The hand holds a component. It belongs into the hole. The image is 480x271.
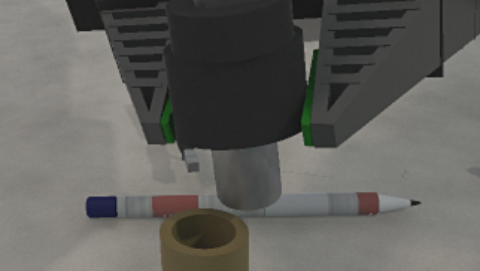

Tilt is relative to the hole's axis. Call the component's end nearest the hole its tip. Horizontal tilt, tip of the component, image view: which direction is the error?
Right
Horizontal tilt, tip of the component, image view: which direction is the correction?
Left
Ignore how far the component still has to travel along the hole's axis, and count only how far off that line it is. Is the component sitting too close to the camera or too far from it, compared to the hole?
Too far
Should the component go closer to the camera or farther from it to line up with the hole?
Closer
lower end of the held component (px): (249, 194)
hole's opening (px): (203, 230)
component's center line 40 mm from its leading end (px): (231, 40)
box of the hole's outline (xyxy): [171, 214, 236, 249]
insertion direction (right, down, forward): [0.11, 0.92, 0.38]
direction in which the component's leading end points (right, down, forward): [0.20, 0.91, 0.36]
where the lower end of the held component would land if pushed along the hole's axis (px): (249, 223)
